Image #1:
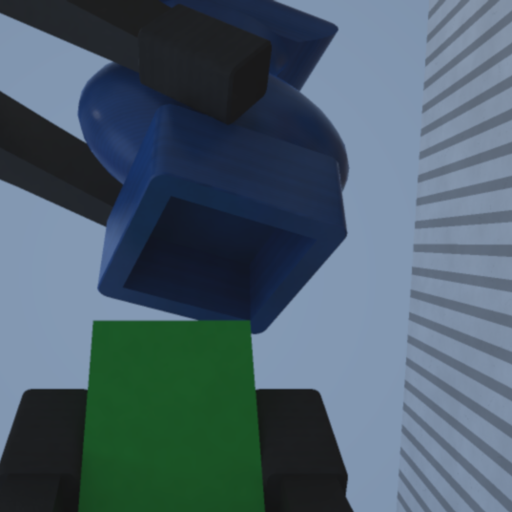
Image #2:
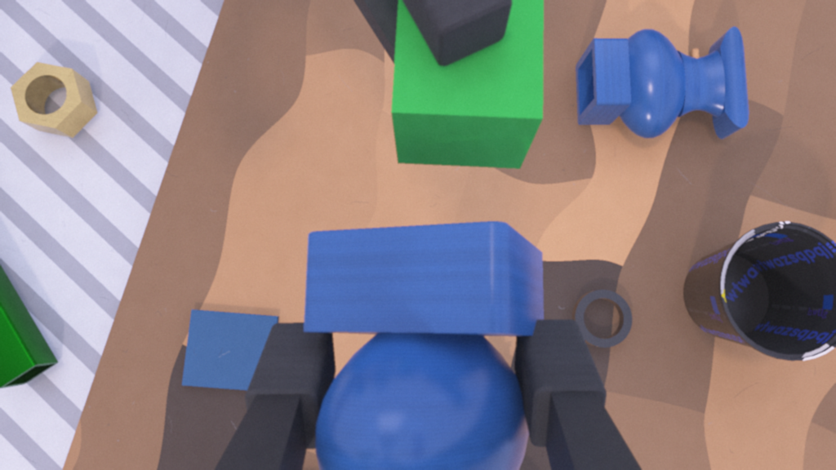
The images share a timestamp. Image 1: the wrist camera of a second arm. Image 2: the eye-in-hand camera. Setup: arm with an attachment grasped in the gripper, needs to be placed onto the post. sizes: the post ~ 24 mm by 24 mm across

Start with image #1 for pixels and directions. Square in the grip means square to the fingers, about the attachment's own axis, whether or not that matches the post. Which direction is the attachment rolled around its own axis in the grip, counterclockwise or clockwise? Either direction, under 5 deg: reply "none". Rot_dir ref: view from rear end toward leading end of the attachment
counterclockwise
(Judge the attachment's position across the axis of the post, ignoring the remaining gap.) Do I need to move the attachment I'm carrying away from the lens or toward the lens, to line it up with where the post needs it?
I need to move it away from the lens.
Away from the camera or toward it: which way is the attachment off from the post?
toward
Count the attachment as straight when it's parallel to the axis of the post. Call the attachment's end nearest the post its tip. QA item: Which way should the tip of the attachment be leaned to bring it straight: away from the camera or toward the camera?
The tip should be leaned 2° away from the camera.
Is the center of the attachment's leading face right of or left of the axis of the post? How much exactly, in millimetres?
right, 8 mm
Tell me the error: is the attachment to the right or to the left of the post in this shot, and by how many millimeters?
To the right, 8 millimeters
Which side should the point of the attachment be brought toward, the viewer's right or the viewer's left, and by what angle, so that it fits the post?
The viewer's right, 3°
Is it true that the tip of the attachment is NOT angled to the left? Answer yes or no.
no
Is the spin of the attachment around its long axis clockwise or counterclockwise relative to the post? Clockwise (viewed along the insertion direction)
counterclockwise
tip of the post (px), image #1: (171, 359)
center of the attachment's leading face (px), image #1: (214, 264)
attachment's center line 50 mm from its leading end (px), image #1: (218, 87)
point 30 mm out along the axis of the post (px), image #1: (171, 222)
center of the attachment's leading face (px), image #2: (433, 242)
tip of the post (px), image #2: (462, 143)
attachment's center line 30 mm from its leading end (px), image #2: (432, 411)
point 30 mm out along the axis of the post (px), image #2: (456, 312)
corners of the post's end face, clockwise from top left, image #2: (391, 112), (543, 118), (520, 168), (397, 163)
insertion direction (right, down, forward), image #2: [0.05, -0.97, 0.22]
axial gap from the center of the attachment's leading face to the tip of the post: 17 mm
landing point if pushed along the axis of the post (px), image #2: (437, 157)
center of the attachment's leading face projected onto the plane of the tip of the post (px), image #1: (218, 346)
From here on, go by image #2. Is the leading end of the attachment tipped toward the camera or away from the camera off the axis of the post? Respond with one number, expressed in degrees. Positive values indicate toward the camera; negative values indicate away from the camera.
3
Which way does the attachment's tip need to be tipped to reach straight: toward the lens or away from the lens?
Away from the lens, by 3°.
